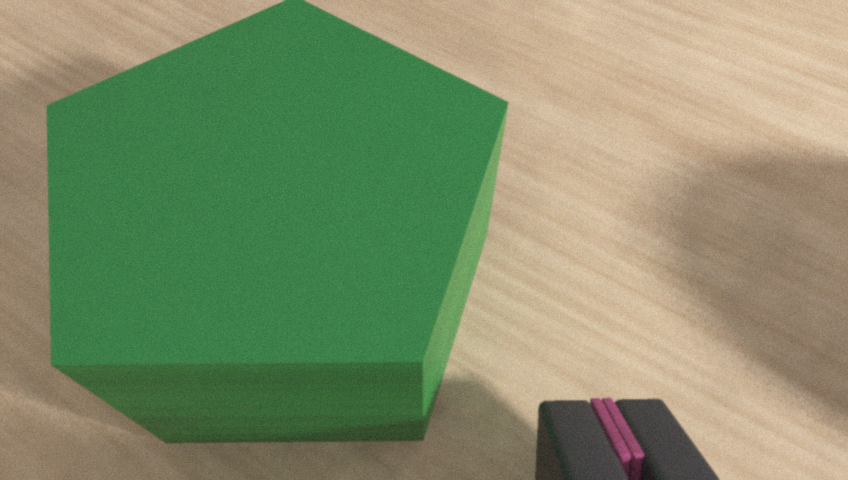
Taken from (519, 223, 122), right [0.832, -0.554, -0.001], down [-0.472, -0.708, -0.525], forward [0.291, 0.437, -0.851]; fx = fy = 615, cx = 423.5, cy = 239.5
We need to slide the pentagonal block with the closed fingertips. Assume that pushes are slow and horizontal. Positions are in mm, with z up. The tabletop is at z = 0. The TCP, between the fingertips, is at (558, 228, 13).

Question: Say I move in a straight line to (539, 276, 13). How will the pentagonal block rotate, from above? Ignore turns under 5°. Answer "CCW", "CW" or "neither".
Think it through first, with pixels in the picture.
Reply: The push goes from (596, 446) to (360, 291).
In the picture, it goes mostly left.
The center of mass is at (292, 233). Projected to the push's height, it's at (300, 255).
The push's line passes through the center of mass.
Pushing left, through the center of mass, slides it with almost no turn.
Answer: neither
